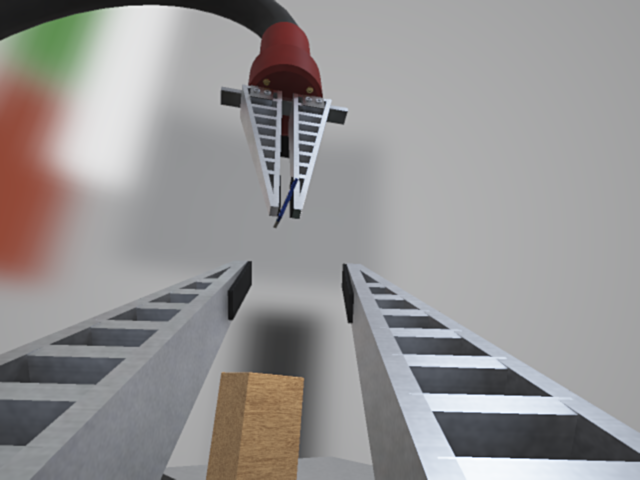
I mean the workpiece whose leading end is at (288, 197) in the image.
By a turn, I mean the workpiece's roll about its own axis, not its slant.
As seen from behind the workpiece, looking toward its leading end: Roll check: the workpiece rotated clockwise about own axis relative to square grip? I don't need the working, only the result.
no
